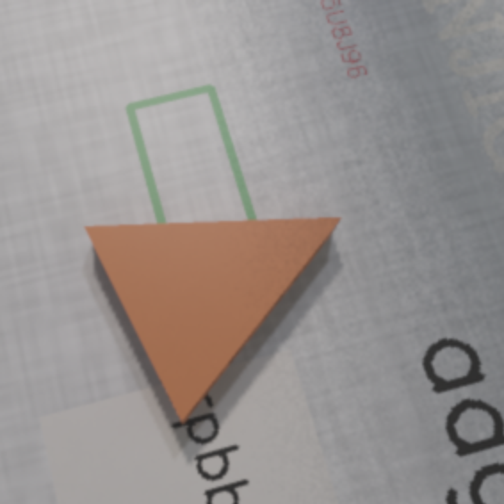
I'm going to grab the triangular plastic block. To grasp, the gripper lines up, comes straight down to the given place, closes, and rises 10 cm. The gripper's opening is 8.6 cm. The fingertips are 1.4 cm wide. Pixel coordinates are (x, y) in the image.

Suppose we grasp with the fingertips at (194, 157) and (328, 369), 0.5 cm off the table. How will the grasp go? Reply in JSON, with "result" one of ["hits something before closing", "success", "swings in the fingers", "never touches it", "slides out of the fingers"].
{"result": "success"}
